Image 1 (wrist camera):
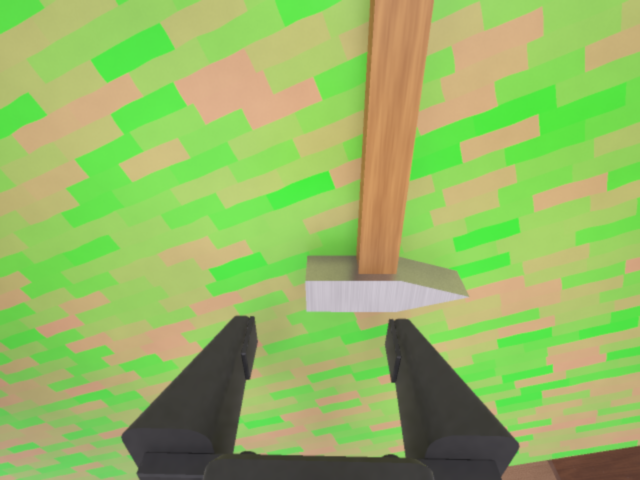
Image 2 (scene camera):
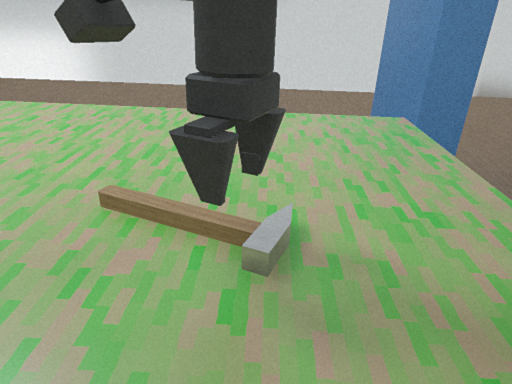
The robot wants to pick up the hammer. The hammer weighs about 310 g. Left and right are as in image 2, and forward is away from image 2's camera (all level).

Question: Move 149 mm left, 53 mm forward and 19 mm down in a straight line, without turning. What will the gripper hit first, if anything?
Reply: Nothing
